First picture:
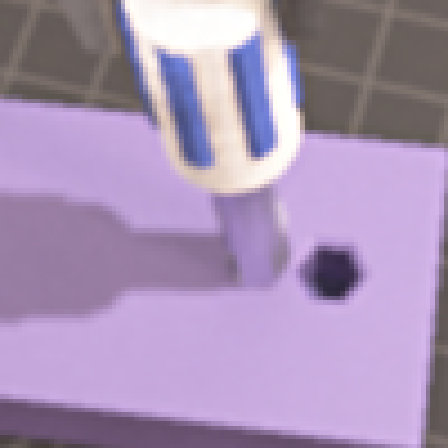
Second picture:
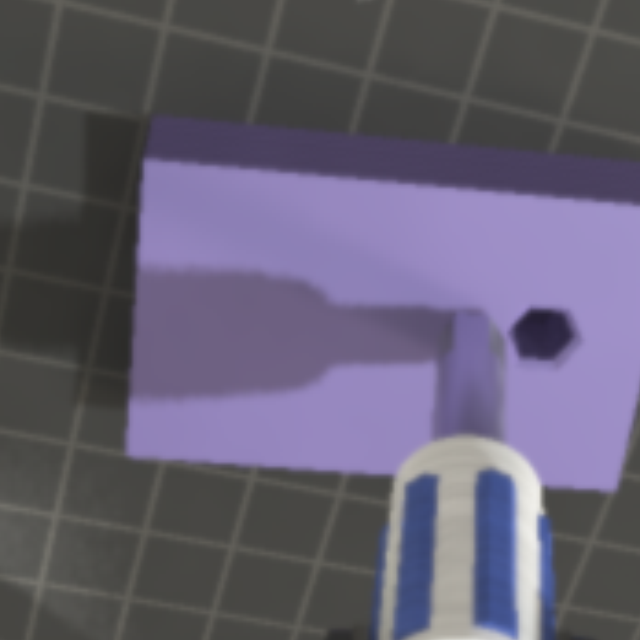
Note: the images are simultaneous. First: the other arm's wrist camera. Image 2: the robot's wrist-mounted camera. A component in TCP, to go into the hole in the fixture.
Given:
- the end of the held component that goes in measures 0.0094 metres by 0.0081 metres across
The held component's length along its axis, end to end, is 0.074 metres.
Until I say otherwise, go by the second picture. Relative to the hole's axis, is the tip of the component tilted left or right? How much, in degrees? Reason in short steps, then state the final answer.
Tip at [471, 336]
50 mm back along its center line: [464, 570]
If it were straight, that would be at [509, 574]
The difference has a component of 42.8 px left
At about 8.9 px/mm, that's 42.8 / 8.9 = 4.8 mm
Its back end leans asin(4.8 / 50) = 6° that way, so its tip points right
So: 6° right

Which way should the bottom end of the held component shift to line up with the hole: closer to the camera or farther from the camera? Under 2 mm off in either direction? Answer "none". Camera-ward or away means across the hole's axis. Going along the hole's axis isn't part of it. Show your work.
The second picture: tip at [471, 336], hole at [541, 338]
The first picture: tip at [260, 262], hole at [328, 270]
Let g be the gap along the axis, d the offset away from the second picture's camera, and s the offset to the right in the second picture
s ≈ -9.6 mm
In the second picture it looks -2.4 mm out along the axis: 0.55 g + 0.84 d + 0.03 s = -2.4
In the first picture it looks 0.6 mm out along the axis: 0.45 g - 0.87 d + 0.22 s = 0.6
Solving: g = 0.5 mm, d = -2.9 mm
So: farther

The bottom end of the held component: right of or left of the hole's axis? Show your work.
Tip at [471, 336], hole at [541, 338]
Gap along the axis ≈ 0.6 mm
Pushed straight in, it lands at [471, 334]
Its miss has a component of 68.6 px left
Scale that way ≈ 7.17 px/mm
Offset = 68.6 / 7.17 = 9.6 mm
So: left

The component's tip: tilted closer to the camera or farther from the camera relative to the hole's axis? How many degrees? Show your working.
If it were straight, the component would be seen about 33° from end-on
It's seen about 32° from end-on
Its back end leans 33 - 32 = 1° closer to the camera, so its tip points farther from the camera
So: 1° farther

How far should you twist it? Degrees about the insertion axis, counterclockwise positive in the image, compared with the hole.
-7

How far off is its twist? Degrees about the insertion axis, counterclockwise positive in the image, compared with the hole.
+7
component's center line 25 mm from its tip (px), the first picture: [240, 176]
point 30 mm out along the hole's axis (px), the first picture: [333, 168]
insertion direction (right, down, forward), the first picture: [0.01, 0.57, 0.82]
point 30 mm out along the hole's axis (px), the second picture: [571, 467]
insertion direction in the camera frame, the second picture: [-0.07, -0.48, 0.87]
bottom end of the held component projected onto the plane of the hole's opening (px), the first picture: [260, 263]
